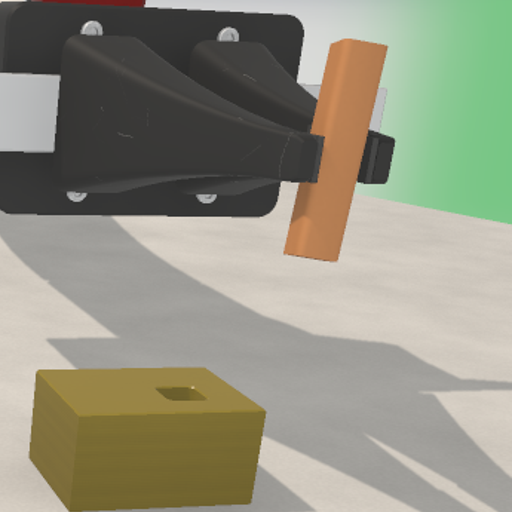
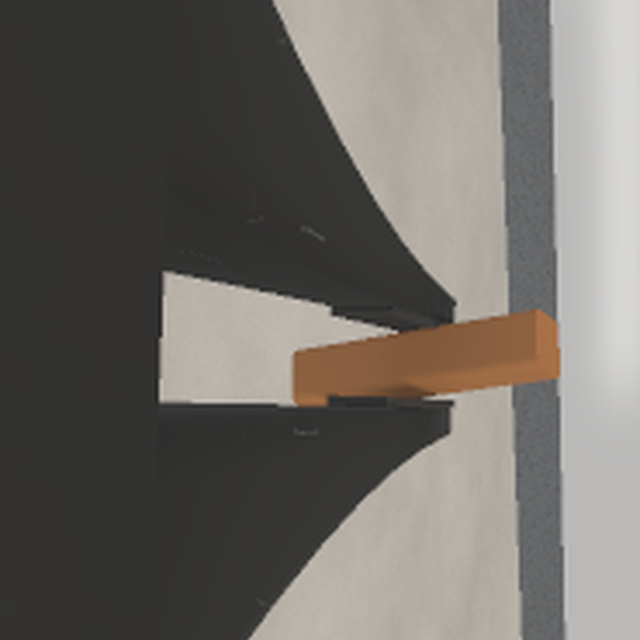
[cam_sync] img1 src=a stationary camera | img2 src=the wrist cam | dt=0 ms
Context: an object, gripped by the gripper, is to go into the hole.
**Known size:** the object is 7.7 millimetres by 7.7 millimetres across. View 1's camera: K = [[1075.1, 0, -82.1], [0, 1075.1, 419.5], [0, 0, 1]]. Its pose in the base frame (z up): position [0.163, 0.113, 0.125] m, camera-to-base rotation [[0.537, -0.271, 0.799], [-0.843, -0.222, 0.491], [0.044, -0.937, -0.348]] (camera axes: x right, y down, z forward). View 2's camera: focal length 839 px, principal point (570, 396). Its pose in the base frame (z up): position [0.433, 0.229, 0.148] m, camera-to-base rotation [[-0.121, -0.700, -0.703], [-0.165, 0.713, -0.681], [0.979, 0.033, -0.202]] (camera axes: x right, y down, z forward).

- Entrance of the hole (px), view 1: (181, 393)
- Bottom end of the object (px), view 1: (309, 258)
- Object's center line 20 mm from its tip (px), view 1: (336, 141)
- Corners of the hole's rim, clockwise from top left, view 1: (153, 386), (192, 386), (210, 399), (170, 400)
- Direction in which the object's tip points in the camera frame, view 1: [-0.16, 0.97, 0.18]
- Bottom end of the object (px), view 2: (310, 381)
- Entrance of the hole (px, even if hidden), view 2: (63, 483)
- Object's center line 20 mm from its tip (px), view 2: (436, 361)
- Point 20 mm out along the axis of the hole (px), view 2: (197, 492)
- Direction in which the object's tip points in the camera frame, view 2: [-0.93, 0.12, 0.34]
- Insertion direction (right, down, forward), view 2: [-0.98, -0.03, 0.20]
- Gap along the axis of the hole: 29 mm
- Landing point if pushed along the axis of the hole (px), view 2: (131, 375)
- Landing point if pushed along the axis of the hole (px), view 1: (283, 412)

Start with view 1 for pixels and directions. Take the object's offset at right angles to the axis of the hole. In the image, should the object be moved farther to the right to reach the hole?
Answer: No

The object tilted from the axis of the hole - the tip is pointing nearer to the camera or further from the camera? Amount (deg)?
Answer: 12° nearer

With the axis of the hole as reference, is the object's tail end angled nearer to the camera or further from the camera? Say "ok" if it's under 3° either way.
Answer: Further

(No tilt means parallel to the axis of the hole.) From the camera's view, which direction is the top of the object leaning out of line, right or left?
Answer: Right

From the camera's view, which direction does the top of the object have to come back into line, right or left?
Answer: Left

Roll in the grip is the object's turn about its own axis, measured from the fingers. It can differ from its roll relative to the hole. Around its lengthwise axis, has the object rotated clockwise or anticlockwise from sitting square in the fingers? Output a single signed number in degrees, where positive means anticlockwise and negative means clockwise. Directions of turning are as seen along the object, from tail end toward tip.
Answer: -10

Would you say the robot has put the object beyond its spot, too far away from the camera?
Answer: No

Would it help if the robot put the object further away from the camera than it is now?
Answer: Yes

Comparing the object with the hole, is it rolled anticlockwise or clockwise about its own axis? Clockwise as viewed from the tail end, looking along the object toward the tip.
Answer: Clockwise

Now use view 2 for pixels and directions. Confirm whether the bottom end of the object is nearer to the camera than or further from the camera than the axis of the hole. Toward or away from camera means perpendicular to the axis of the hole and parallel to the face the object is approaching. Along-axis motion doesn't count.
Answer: Further

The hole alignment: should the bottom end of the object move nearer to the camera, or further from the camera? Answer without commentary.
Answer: Nearer
